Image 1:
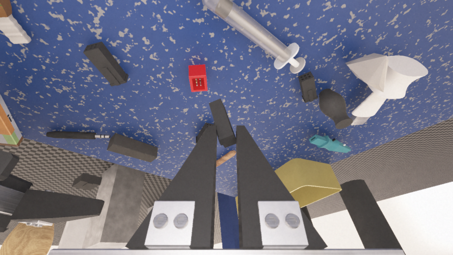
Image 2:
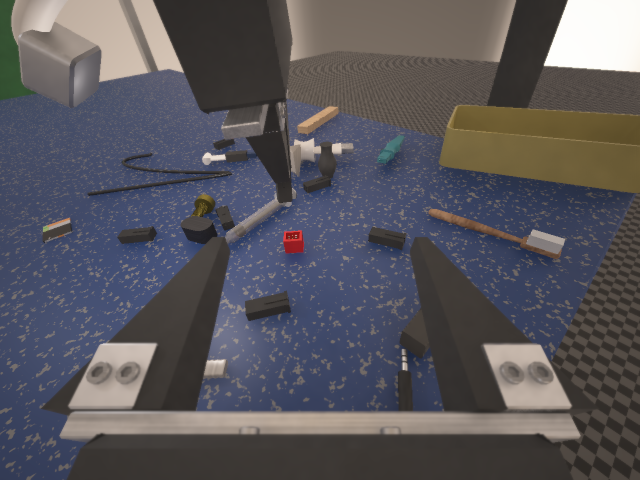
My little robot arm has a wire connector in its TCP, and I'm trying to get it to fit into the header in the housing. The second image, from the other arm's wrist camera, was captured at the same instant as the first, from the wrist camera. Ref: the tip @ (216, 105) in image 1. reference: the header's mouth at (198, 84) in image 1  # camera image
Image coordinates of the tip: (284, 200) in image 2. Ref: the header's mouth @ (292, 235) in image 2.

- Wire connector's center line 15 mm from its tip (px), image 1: (222, 122)
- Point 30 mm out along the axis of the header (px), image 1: (199, 112)
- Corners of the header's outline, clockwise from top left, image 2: (286, 232), (299, 231), (299, 238), (285, 239)
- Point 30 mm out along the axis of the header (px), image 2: (287, 206)
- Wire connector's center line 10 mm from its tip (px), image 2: (283, 188)
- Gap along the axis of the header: 27.7 mm
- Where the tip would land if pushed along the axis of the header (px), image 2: (289, 227)
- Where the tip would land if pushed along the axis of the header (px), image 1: (213, 79)

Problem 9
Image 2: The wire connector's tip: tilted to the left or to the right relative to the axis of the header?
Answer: Left

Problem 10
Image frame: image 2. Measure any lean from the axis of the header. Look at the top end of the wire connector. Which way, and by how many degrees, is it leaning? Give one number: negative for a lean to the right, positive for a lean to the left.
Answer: -6°

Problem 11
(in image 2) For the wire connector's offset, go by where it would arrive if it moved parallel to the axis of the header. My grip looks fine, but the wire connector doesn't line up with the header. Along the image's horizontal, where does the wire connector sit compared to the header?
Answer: To the left of it.

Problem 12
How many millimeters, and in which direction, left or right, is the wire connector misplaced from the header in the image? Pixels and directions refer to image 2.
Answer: 1.5 mm, left

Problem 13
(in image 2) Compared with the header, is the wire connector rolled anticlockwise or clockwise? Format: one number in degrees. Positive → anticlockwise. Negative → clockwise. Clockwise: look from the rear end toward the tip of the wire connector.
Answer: 17

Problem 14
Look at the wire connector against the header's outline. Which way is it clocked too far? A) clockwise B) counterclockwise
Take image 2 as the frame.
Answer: B

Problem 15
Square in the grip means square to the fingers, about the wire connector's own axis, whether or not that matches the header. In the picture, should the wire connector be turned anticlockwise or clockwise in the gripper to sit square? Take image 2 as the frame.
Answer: clockwise

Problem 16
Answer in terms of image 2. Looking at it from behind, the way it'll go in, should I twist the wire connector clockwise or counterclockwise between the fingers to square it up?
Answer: clockwise

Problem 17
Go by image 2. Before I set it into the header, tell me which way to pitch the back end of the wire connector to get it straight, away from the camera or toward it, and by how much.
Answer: Toward the camera by 8°

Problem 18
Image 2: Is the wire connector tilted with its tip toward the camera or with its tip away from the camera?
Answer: It's tilted 8° with its tip toward the camera.

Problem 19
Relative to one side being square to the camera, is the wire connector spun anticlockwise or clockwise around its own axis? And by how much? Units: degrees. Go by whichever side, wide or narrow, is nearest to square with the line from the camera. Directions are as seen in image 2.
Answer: Unclear from this view: probably between 12 degrees clockwise and 17 degrees anticlockwise. I'd look again from closer, or from another side.

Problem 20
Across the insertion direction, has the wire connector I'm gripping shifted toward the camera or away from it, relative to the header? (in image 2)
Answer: It has shifted away from the camera.

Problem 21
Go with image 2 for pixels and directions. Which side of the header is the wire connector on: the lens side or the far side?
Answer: the far side
